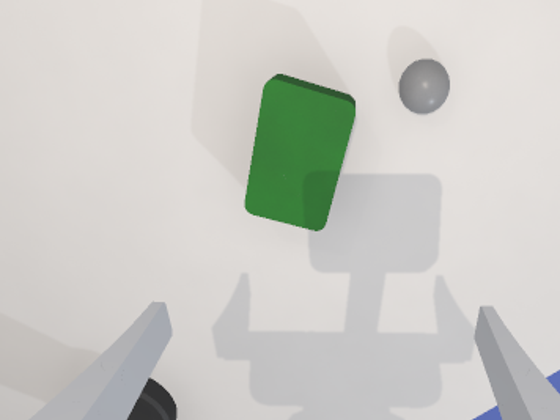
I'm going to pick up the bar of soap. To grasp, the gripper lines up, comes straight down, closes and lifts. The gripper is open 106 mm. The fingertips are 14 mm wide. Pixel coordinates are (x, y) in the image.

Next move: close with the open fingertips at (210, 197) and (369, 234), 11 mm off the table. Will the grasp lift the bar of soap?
Yes
